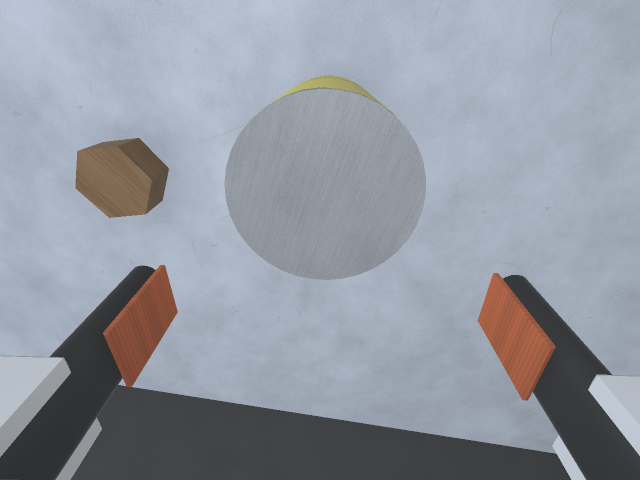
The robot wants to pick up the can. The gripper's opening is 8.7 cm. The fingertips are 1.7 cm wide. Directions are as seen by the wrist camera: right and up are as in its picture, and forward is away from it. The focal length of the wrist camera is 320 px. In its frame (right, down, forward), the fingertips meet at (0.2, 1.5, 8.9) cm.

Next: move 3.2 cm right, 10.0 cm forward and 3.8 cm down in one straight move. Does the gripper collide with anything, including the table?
No

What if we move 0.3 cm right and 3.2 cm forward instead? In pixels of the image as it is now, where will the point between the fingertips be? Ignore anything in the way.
(332, 279)

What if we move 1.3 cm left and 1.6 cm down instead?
(279, 351)

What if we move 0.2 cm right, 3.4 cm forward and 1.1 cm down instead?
(330, 307)

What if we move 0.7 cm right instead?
(351, 293)
